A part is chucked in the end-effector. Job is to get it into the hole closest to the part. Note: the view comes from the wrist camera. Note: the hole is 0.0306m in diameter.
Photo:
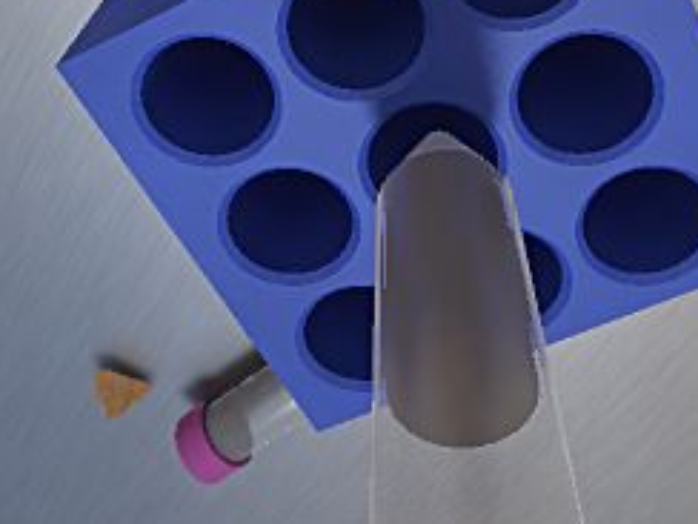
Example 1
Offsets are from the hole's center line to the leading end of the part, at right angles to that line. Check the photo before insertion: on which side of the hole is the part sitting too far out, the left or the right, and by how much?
The right, 2 mm

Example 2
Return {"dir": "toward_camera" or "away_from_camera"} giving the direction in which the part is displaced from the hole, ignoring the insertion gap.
{"dir": "toward_camera"}

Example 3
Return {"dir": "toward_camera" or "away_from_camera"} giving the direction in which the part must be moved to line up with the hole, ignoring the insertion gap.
{"dir": "away_from_camera"}

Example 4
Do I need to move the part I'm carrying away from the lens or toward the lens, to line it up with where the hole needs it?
I need to move it away from the lens.
